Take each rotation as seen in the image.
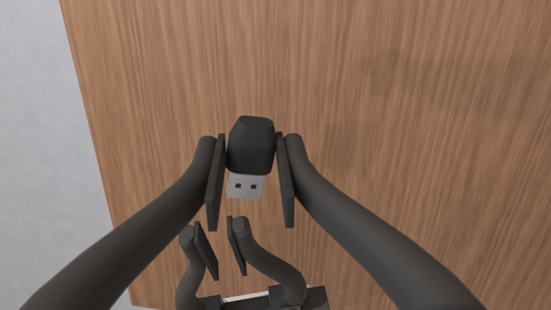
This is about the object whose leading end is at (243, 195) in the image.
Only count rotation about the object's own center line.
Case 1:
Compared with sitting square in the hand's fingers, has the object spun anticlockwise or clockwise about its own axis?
anticlockwise
